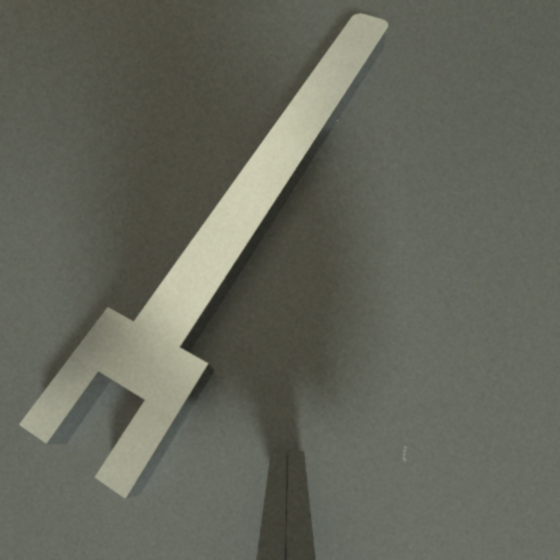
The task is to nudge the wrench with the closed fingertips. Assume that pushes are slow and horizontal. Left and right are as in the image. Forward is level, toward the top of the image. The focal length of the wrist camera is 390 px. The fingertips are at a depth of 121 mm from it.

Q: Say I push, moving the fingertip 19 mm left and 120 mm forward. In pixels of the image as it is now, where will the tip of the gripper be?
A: (241, 163)

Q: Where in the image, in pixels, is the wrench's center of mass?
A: (247, 210)

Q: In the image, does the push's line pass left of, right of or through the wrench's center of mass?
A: Through it

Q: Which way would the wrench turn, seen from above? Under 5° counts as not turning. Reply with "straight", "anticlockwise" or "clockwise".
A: straight
